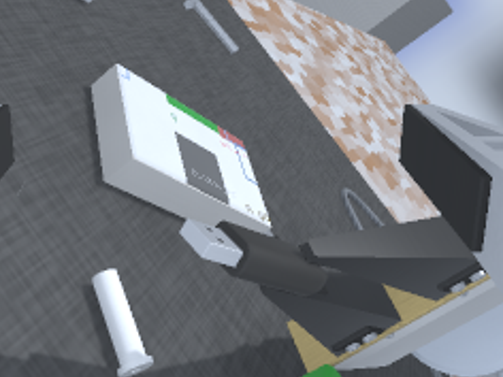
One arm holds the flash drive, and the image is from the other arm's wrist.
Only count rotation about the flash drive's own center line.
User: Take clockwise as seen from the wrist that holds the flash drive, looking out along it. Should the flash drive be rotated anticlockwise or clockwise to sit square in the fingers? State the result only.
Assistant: Anticlockwise
